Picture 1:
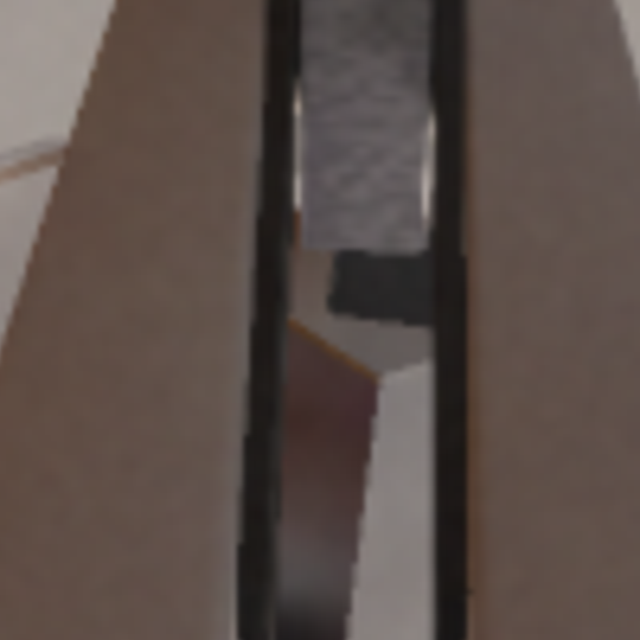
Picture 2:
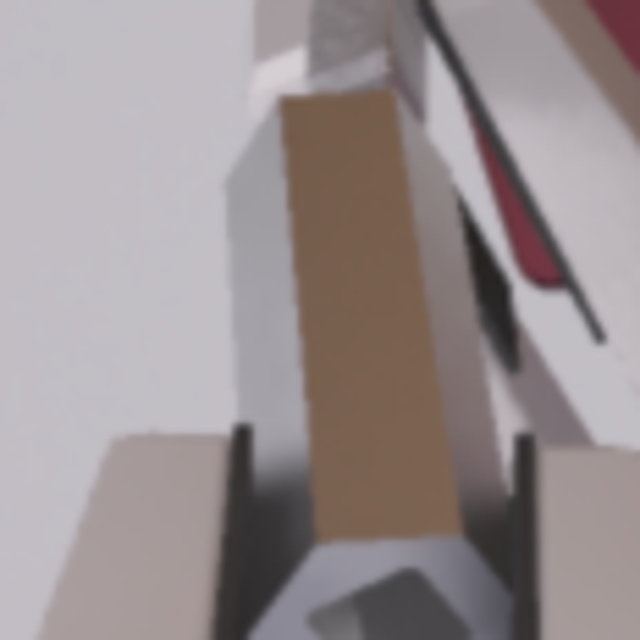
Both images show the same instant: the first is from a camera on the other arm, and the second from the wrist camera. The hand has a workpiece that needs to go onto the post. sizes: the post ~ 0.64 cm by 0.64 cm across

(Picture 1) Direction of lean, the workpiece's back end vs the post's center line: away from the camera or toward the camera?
Toward
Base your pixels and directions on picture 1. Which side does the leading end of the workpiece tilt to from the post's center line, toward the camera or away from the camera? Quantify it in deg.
Away, 6 degrees
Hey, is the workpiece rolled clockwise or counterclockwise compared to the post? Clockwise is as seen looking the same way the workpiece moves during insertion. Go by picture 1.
Counterclockwise
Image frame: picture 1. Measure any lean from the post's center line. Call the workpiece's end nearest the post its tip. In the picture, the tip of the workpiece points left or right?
right
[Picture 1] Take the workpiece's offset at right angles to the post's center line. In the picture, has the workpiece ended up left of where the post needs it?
No
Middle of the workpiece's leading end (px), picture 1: x=394, y=272
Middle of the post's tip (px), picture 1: x=364, y=210
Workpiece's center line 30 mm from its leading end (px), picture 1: x=356, y=566
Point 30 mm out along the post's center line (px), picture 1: x=360, y=474
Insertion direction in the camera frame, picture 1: [0.00, -0.59, -0.81]
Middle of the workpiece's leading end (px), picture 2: x=338, y=172
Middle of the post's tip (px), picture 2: x=365, y=112
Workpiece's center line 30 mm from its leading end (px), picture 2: x=375, y=502
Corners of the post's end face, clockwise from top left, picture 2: x=311, y=94, x=385, y=65, x=417, y=130, x=345, y=157
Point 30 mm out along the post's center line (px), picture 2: x=351, y=390
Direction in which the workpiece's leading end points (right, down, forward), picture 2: [-0.08, -0.68, 0.73]
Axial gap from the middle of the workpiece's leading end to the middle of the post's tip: 6 mm
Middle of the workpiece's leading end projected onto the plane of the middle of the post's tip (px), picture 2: x=341, y=120
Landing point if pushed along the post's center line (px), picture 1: x=396, y=209
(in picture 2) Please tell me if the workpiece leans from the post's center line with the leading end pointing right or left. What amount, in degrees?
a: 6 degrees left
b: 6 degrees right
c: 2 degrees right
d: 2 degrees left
a
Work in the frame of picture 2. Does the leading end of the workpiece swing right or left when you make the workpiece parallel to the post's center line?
Right
